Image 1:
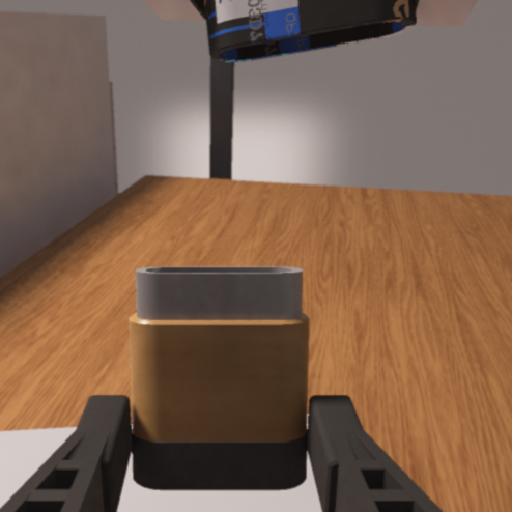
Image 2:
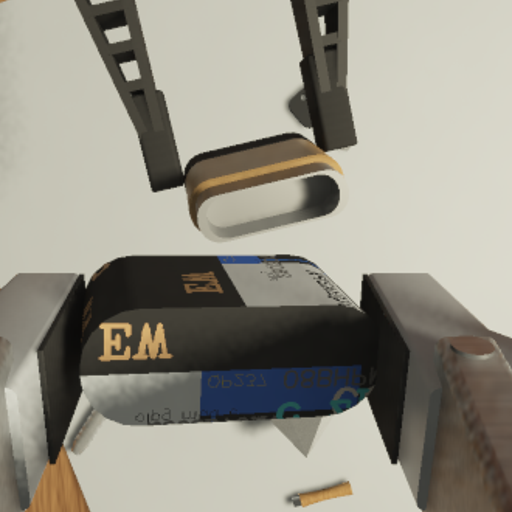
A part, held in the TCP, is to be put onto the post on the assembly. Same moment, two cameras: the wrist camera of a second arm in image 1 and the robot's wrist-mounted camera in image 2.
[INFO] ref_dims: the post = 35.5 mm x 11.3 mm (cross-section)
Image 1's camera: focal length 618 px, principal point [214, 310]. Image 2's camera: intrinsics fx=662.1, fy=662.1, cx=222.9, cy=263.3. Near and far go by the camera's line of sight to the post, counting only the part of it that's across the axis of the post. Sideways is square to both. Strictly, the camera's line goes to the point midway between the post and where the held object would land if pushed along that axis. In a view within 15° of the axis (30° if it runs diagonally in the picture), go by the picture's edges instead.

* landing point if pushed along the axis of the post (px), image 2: [197, 226]
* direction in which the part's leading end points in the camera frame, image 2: [-0.18, -0.30, 0.94]
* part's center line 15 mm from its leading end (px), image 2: [226, 339]
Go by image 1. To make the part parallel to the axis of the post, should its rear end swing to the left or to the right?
right
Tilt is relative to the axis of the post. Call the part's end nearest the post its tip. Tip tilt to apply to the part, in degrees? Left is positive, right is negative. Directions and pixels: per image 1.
+5.8°
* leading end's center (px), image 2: [209, 302]
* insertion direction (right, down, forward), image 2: [-0.08, -0.33, 0.94]
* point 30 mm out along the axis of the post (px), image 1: [218, 123]
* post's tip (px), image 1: [219, 269]
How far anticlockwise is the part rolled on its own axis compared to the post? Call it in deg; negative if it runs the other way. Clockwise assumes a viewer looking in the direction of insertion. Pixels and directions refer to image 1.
-15.5
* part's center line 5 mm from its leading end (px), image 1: [307, 15]
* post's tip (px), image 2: [273, 206]
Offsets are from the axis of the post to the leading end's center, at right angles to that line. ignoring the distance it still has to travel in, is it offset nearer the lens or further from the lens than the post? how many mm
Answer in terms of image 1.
further from the lens, 2 mm
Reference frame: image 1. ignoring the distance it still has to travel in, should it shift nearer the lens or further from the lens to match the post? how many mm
nearer the lens, 2 mm
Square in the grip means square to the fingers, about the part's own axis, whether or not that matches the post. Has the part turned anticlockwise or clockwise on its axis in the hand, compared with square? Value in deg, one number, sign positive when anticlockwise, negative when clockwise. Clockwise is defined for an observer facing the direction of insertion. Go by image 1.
-2.9
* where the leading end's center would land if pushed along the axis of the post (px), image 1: [304, 269]
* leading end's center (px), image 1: [309, 42]
